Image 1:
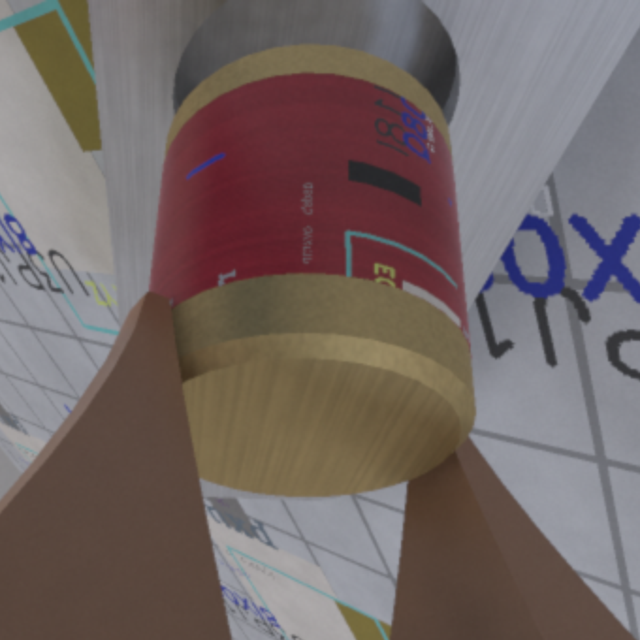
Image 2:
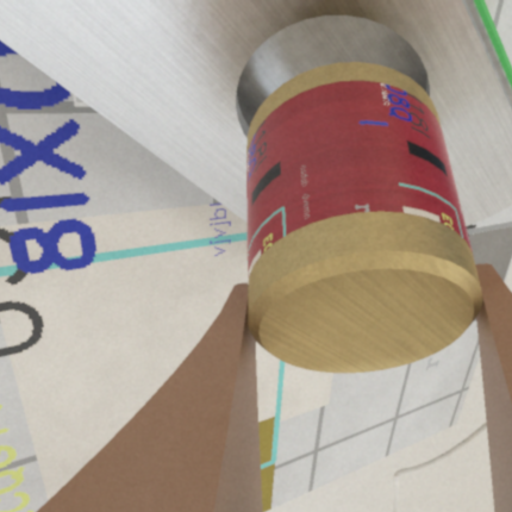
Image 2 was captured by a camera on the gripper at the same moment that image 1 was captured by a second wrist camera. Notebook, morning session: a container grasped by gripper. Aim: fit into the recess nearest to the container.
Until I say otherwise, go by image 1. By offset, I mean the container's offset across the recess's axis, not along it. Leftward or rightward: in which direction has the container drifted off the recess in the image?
Leftward

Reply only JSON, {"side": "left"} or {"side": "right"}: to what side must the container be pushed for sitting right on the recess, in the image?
{"side": "right"}

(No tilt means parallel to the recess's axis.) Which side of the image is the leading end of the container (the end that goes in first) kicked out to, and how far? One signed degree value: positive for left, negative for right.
-2.3°

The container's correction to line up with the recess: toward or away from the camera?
Away

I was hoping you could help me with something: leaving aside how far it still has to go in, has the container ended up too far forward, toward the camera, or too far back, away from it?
forward
